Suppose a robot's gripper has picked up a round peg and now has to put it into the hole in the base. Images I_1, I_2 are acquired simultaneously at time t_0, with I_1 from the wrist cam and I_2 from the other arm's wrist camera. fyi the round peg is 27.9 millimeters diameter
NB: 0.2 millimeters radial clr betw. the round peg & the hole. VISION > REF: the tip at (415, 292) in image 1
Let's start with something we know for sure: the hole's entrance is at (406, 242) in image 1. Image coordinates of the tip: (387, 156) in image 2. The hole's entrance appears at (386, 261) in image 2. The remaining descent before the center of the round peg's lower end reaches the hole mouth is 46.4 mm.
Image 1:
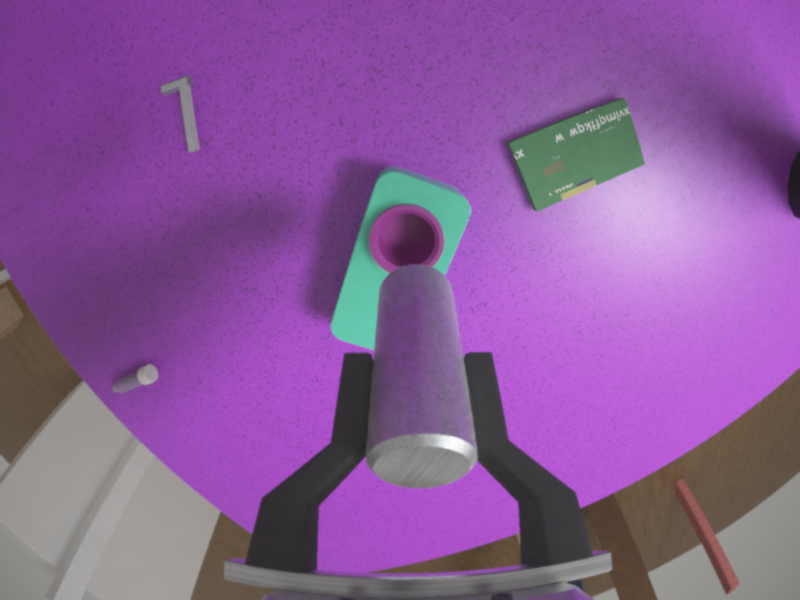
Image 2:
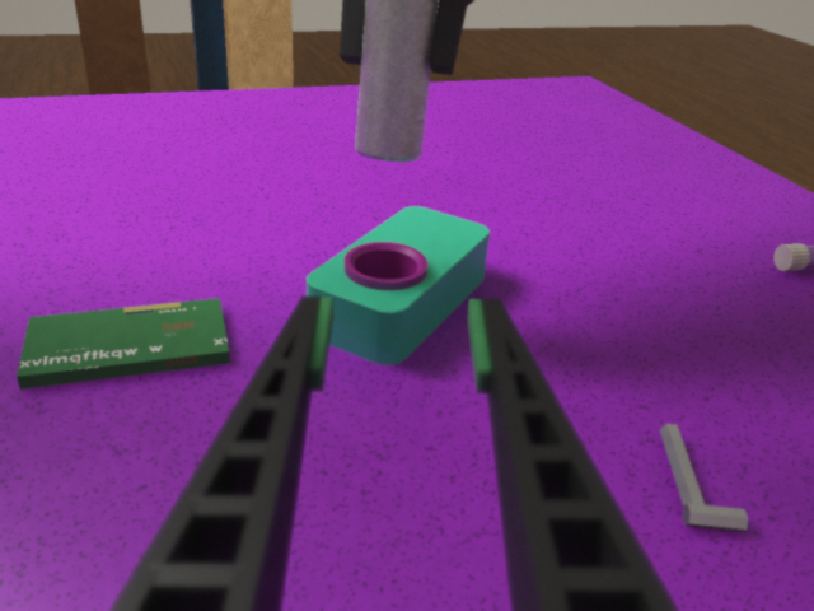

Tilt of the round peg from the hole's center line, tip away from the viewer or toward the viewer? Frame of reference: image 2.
toward
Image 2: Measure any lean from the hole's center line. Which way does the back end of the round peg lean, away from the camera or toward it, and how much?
Away from the camera, 11 degrees.
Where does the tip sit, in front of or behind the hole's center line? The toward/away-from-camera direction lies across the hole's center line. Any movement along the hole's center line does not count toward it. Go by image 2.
behind
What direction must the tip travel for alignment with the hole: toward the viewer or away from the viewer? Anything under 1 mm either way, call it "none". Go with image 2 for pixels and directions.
toward
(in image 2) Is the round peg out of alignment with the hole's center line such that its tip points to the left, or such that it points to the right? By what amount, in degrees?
left, 2 degrees
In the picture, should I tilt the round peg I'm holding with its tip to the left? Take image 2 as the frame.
No
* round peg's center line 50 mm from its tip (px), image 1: (419, 397)
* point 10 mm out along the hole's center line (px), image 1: (407, 248)
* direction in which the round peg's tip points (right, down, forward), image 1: [0.01, -0.61, 0.79]
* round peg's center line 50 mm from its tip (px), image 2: (399, 28)
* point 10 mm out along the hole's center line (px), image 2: (387, 240)
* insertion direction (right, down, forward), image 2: [-0.06, 0.84, 0.53]
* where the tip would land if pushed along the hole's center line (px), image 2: (382, 254)
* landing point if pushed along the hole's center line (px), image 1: (411, 252)
